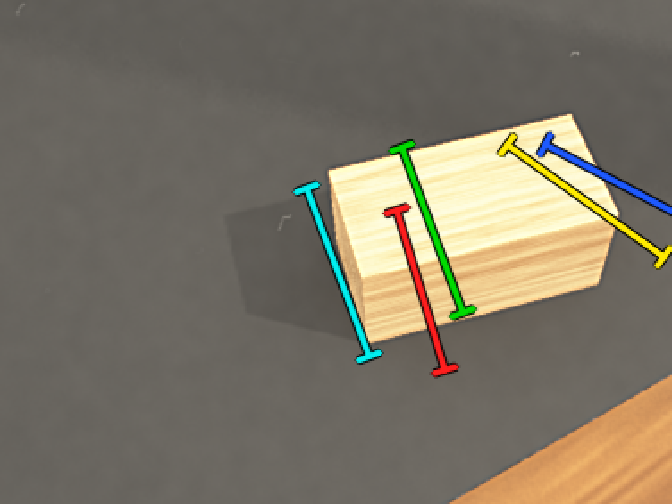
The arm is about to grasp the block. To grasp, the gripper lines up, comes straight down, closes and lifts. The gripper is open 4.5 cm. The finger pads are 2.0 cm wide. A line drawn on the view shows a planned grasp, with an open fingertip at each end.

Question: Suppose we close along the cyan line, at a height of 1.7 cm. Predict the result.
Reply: It's held firmly, and lifts cleanly.
